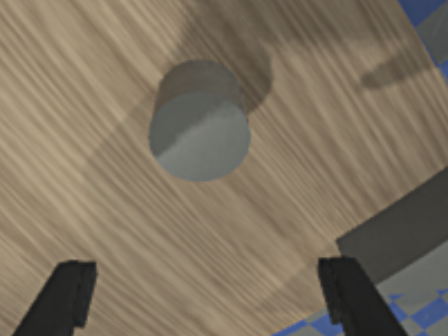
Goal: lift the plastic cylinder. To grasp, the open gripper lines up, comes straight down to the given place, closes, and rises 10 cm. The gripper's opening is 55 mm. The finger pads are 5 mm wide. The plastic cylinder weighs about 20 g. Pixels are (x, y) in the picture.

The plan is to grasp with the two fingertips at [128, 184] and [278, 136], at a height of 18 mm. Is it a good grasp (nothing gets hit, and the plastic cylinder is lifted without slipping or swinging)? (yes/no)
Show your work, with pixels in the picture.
Way in: clear.
The fingers overlap it by 12 mm from their tips.
They only catch its edge, so the first finger pushes it aside.
Answer: no
